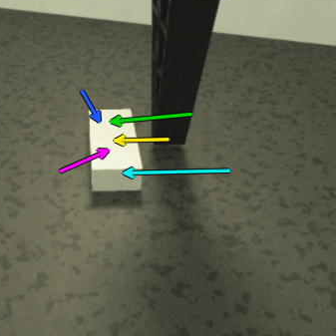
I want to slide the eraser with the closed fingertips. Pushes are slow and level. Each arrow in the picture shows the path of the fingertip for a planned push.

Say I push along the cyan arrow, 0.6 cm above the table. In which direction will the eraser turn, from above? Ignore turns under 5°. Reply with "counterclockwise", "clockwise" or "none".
clockwise
